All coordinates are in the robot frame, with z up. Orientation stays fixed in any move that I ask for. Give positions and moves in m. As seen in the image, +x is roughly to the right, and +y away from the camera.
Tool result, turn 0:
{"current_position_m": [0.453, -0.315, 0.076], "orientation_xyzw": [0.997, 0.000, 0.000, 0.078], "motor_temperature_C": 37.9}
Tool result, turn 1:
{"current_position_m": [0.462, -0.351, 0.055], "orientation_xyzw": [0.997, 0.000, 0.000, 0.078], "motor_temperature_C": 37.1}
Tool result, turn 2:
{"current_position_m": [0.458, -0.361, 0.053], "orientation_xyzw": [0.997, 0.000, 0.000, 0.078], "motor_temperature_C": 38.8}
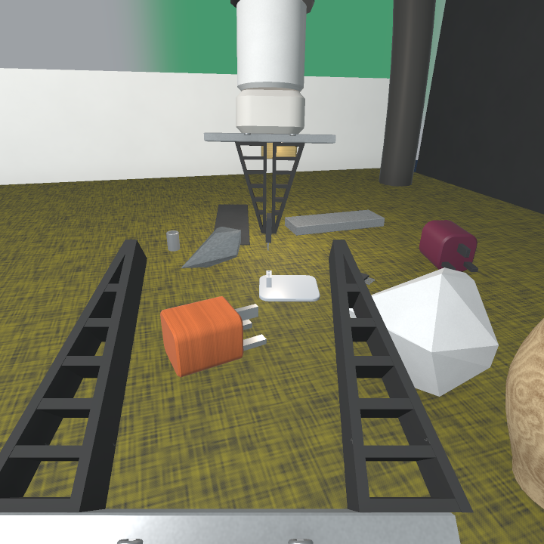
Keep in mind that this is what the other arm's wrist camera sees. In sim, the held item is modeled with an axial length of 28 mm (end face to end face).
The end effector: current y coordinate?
-0.361 m
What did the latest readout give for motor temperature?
38.8 C
